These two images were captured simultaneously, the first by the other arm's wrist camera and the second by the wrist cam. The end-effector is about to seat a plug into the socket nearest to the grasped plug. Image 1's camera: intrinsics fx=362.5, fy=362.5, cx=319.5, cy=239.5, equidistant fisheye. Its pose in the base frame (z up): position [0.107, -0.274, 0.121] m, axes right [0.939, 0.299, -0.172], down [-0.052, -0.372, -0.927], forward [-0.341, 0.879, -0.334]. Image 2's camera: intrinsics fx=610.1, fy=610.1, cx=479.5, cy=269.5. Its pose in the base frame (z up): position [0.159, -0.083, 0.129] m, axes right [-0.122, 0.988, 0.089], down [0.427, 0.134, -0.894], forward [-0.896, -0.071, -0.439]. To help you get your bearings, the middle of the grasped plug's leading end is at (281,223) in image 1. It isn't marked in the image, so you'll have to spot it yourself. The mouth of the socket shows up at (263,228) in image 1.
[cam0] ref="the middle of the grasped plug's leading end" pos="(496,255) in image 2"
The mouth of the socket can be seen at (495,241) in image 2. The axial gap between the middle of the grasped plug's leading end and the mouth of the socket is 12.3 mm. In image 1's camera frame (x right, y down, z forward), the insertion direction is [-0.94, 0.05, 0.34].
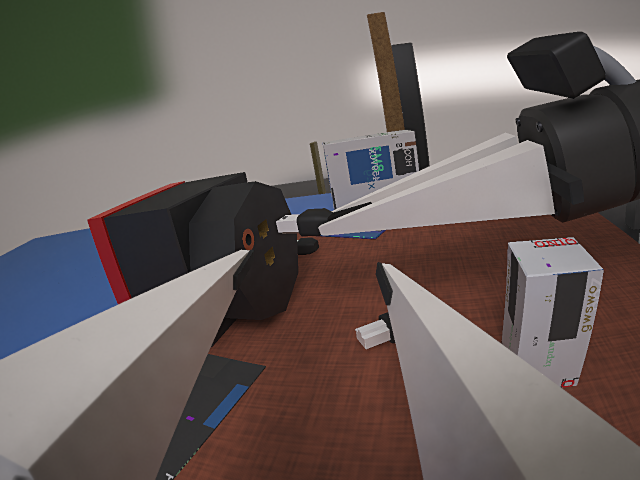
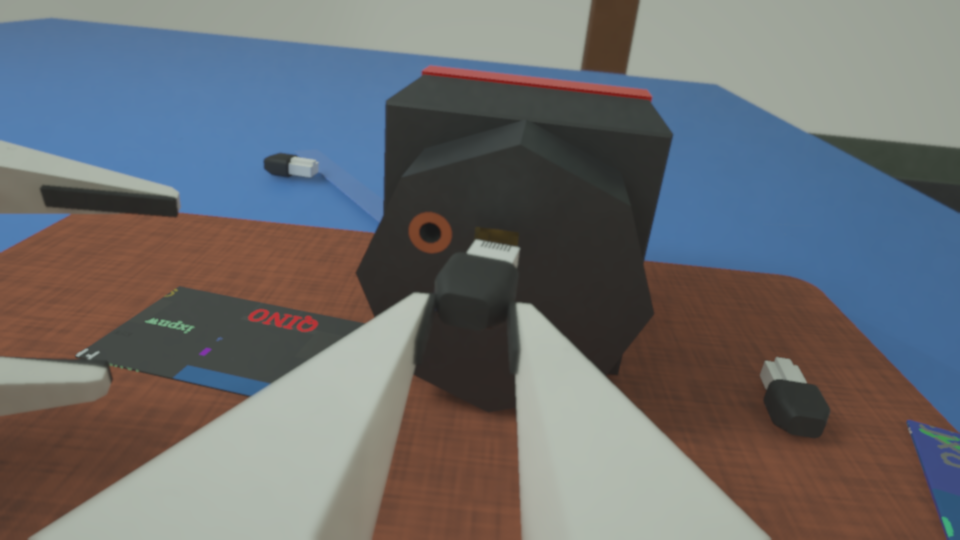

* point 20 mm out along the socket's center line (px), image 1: (293,225)
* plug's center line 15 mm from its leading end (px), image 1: (304,222)
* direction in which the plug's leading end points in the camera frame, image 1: [-0.89, 0.02, 0.45]
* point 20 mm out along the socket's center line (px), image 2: (488,272)
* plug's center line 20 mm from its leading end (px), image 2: (477,287)
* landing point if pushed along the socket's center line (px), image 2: (500,237)
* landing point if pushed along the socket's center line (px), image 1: (263,225)

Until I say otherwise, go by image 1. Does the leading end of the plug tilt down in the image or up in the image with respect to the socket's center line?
up

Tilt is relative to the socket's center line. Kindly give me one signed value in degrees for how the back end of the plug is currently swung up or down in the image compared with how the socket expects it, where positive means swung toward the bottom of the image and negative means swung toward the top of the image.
+2°

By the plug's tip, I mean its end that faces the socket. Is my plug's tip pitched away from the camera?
Yes.

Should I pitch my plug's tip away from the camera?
No.

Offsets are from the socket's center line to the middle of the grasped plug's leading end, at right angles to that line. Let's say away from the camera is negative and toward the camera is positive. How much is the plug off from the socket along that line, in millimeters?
-1 mm

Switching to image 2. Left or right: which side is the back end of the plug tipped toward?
Left

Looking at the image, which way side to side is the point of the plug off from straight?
Right
